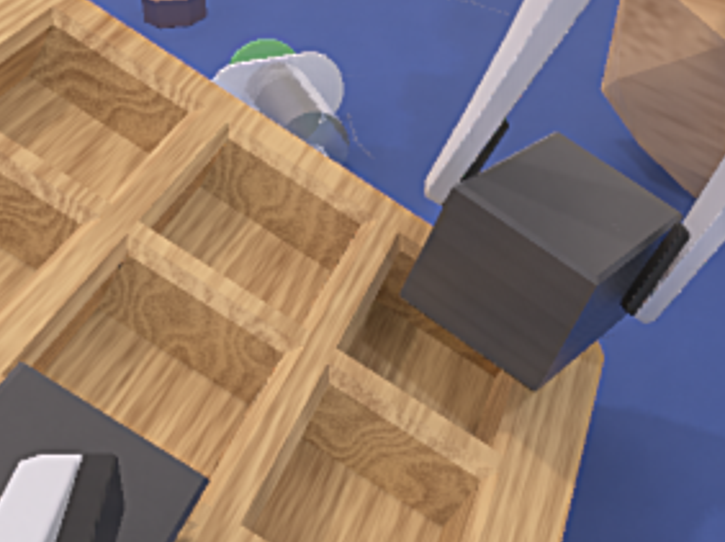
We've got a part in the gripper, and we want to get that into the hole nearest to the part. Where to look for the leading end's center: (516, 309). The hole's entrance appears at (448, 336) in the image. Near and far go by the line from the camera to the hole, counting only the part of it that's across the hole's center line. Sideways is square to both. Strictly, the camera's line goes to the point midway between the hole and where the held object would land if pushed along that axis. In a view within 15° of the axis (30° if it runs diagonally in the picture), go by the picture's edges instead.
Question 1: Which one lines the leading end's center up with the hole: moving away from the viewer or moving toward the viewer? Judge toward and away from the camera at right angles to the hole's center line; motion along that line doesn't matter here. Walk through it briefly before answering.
Leading end at (516, 309), hole at (448, 336)
Gap along the axis ≈ 9.0 mm
Pushed straight in, it lands at (489, 344)
Its miss has a component of 18.1 px away from the viewer
Scale that way ≈ 2.84 px/mm
Offset = 18.1 / 2.84 = 6.4 mm
Final answer: Toward

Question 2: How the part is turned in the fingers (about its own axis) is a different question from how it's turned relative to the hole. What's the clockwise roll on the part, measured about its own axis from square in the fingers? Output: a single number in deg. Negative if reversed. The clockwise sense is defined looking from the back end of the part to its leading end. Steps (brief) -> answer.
Across its leading end, its midline runs from (456, 267) to (577, 352)
Square in the fingers, that would run from (446, 284) to (583, 334)
So it's rolled about 29° clockwise
Final answer: 29

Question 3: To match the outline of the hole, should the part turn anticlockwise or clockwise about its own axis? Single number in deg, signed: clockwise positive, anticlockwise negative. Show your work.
Across its leading end, its midline runs from (456, 267) to (577, 352)
Matched to the hole, that would run from (448, 276) to (583, 343)
So it's rolled about 17° clockwise
Final answer: -17

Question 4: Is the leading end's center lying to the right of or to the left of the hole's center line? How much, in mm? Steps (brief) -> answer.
Leading end at (516, 309), hole at (448, 336)
Gap along the axis ≈ 9.0 mm
Pushed straight in, it lands at (489, 344)
Its miss has a component of 37.4 px to the right
Scale that way ≈ 5.66 px/mm
Offset = 37.4 / 5.66 = 6.6 mm
Final answer: 6.6 mm right

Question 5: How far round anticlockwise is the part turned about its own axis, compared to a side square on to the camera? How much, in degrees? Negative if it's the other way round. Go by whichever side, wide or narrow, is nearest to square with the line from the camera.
-13

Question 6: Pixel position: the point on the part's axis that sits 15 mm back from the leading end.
(552, 242)

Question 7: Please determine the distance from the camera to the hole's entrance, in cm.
27.8 cm

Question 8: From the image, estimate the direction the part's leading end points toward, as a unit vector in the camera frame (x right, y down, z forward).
[-0.40, 0.77, 0.50]

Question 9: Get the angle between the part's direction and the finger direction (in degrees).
15

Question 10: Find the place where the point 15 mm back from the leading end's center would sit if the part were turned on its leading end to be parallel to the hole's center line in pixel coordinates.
(563, 248)
